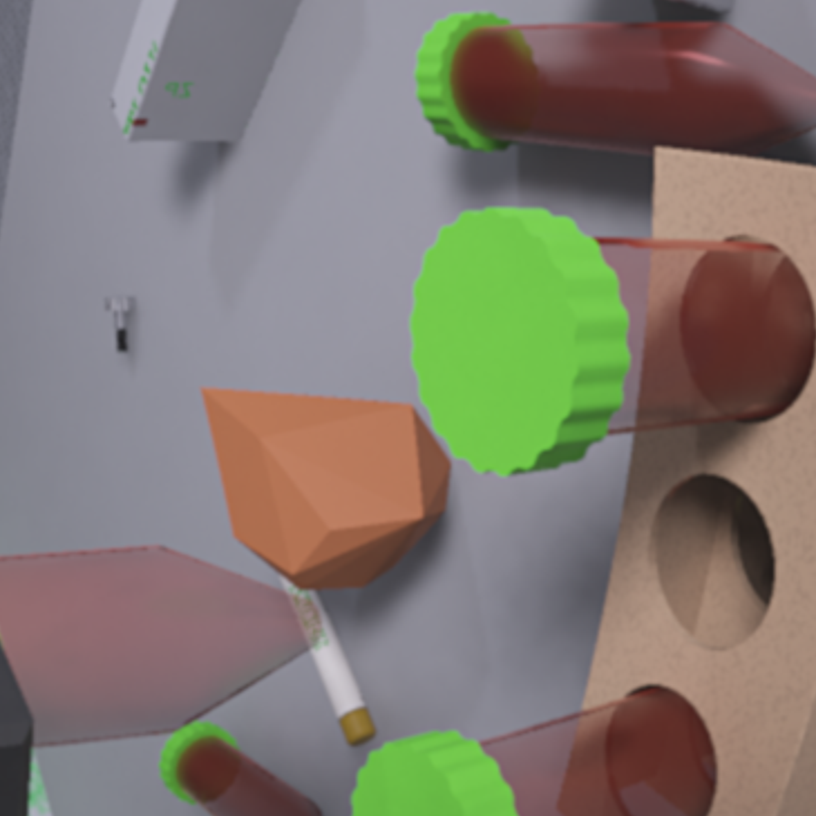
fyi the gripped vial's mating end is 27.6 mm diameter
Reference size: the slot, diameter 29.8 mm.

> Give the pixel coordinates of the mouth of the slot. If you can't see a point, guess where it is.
[709, 562]
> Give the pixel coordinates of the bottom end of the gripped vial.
[311, 623]
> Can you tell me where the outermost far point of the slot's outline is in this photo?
[650, 575]
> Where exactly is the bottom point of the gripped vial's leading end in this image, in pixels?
[313, 646]
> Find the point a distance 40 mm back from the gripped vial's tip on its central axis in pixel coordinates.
[63, 648]
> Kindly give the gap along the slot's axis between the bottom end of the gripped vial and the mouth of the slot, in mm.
71.0 mm
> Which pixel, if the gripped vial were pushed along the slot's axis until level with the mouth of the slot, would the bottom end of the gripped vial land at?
[622, 561]
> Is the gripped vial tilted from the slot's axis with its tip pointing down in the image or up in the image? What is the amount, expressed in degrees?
down, 3 degrees
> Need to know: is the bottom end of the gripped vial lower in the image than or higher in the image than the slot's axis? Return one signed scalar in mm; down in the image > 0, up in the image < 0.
-3.7
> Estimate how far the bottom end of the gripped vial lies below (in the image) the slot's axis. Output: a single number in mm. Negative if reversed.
-3.7
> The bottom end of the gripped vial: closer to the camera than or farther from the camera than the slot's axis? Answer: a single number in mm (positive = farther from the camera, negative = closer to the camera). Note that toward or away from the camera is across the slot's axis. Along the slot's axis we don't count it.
21.5
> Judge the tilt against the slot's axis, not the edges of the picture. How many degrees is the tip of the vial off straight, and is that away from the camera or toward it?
3°, toward the camera
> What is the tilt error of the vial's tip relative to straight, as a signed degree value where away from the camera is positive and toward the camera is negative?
-3°
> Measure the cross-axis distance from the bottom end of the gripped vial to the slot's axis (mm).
21.8 mm
